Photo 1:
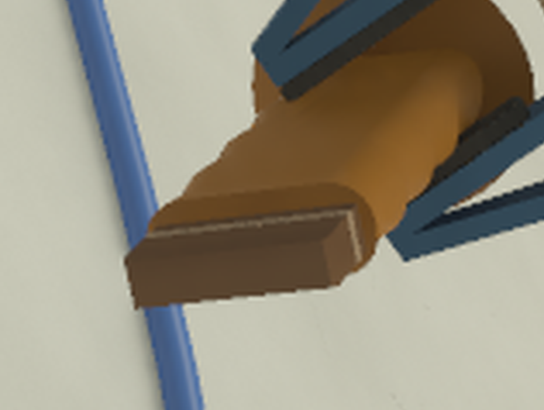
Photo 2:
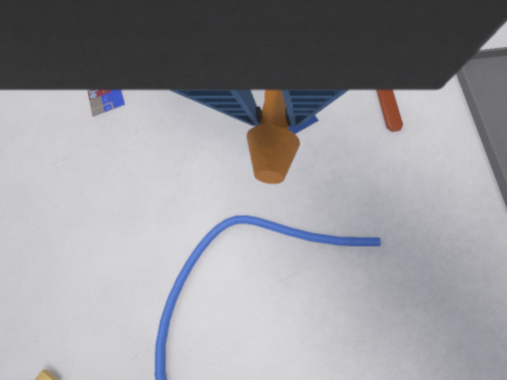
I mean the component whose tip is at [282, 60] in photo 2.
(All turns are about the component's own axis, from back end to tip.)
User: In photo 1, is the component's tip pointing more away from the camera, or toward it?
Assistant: Toward

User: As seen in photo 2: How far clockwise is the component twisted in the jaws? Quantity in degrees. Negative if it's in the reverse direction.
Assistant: -25

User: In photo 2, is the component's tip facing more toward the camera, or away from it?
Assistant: Away

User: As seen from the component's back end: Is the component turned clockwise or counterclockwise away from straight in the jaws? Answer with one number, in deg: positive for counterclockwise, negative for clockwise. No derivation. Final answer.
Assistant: 25
